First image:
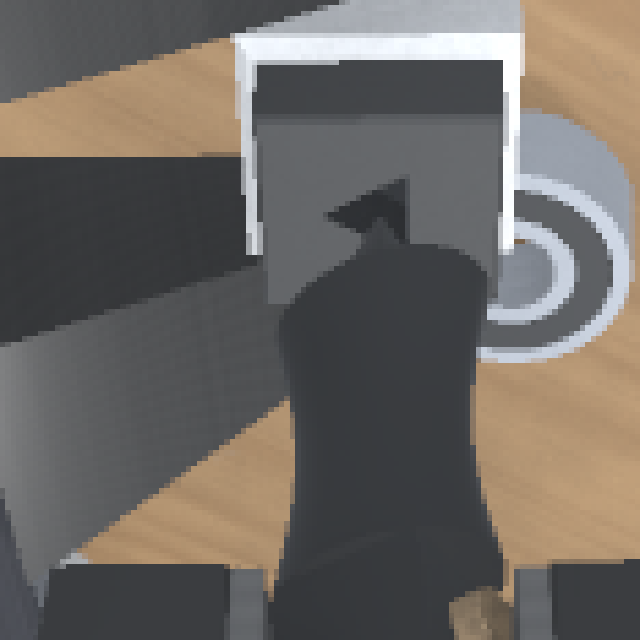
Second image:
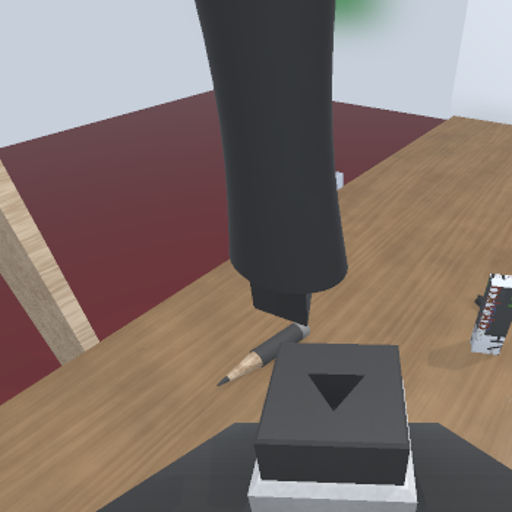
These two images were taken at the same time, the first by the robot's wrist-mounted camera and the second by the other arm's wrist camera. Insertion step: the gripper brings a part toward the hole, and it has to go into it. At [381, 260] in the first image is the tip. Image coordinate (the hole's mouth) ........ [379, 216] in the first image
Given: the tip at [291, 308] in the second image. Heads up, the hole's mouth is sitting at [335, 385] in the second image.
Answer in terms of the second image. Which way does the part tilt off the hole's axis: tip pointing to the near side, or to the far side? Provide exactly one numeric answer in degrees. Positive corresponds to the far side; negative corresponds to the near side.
0
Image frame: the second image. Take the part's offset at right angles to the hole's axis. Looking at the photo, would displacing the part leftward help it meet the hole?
No
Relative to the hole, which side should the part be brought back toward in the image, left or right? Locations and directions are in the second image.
Right
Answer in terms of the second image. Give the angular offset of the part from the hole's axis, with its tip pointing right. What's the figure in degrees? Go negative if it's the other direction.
0
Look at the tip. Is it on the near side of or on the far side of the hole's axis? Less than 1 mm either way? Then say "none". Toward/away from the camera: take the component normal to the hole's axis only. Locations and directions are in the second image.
none
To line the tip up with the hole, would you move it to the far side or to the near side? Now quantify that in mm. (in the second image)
0.7 mm to the near side
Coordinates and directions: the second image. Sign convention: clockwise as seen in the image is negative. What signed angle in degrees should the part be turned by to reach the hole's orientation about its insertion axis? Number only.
-32
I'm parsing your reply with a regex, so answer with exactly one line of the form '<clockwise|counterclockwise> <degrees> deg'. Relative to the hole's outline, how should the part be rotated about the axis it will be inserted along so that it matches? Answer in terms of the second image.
clockwise 32 deg
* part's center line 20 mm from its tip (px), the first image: [383, 458]
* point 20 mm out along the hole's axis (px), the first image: [381, 395]
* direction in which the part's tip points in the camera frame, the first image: [0.00, -0.78, 0.62]
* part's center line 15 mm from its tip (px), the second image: [278, 161]
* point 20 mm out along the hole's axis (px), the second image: [333, 231]
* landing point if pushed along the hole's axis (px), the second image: [298, 384]
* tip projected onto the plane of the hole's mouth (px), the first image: [381, 163]
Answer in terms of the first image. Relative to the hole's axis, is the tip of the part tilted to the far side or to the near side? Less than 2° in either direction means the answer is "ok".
ok
